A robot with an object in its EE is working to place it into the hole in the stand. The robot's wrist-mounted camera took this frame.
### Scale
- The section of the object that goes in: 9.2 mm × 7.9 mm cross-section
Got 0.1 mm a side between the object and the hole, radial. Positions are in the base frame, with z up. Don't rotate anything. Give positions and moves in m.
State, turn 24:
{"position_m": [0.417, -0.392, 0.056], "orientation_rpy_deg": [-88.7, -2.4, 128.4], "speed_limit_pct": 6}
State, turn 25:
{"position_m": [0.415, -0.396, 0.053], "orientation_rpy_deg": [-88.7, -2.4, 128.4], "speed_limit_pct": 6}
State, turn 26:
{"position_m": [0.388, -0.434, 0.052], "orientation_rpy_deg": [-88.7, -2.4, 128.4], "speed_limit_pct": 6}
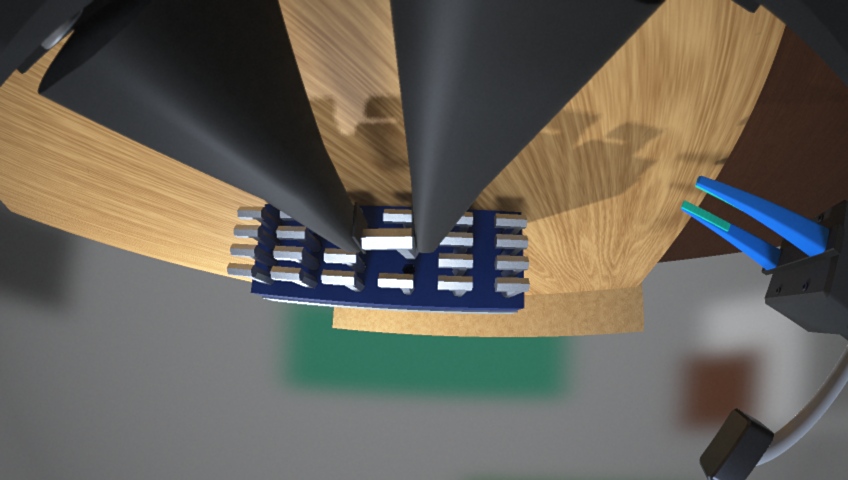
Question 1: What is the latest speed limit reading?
6%
